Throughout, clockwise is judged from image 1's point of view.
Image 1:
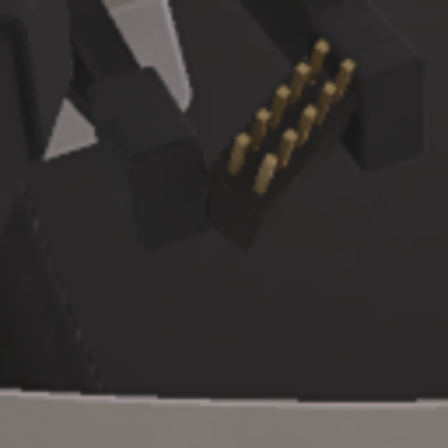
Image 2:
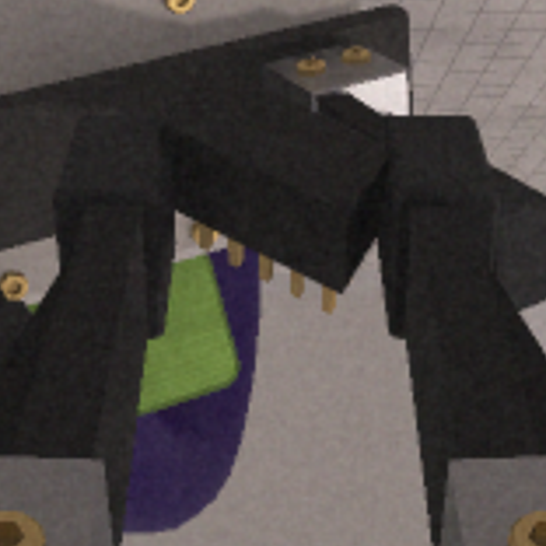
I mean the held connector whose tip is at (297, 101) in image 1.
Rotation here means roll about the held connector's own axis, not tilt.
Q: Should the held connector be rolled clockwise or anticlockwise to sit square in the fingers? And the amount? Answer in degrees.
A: 30.0° clockwise
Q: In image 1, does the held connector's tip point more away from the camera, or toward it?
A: toward
